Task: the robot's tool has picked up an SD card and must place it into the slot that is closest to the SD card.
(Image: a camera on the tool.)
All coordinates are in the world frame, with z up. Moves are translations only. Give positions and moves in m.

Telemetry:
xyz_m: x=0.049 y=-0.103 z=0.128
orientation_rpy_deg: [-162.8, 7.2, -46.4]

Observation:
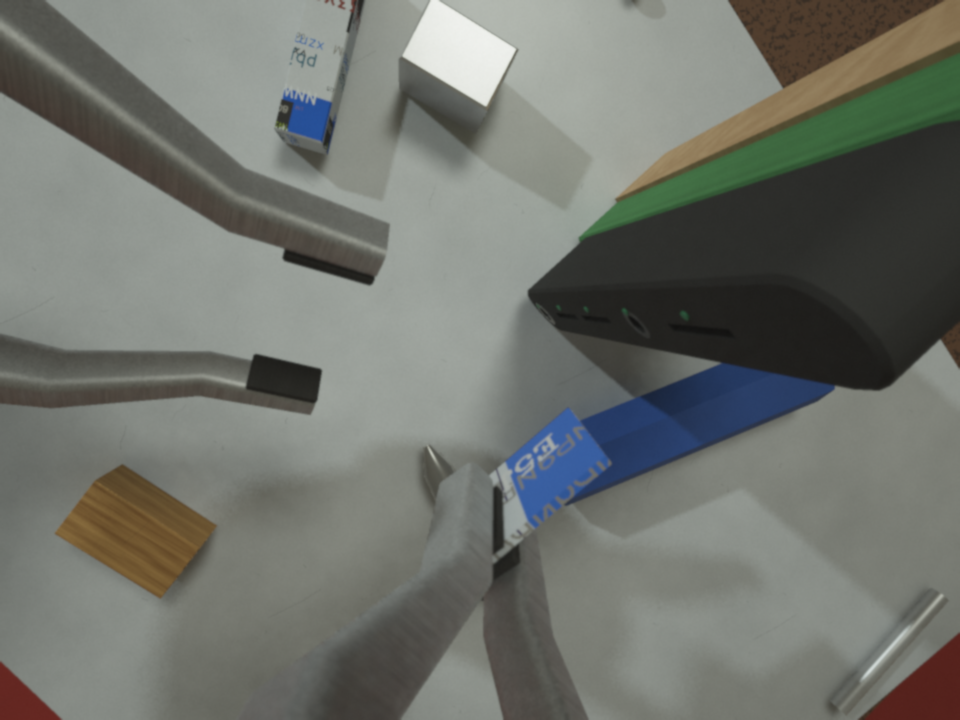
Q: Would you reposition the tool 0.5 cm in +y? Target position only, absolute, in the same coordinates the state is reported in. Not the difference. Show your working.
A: Now at x=0.049 y=-0.103 z=0.128
Move by x=0.000 y=0.005 z=0.000
x: 0.049 + 0.000 = 0.049
y: -0.103 + 0.005 = -0.098
z: 0.128 + 0.000 = 0.128
Answer: x=0.049 y=-0.098 z=0.128

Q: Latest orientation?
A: [-162.8, 7.2, -46.4]
